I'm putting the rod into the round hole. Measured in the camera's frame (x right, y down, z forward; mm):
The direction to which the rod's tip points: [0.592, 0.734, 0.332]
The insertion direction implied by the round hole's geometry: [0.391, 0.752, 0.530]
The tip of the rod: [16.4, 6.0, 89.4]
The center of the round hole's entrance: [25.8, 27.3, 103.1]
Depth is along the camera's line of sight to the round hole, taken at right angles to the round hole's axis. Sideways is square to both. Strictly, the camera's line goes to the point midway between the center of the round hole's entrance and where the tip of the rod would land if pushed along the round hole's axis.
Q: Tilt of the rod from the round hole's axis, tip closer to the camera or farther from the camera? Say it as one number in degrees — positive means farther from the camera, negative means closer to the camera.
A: -10.4
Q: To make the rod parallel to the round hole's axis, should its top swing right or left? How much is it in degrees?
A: Right, 12.6°
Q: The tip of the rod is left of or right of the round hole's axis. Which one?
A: Right
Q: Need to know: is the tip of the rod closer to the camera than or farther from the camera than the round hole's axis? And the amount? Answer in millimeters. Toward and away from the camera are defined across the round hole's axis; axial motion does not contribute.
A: Farther, 0.9 mm
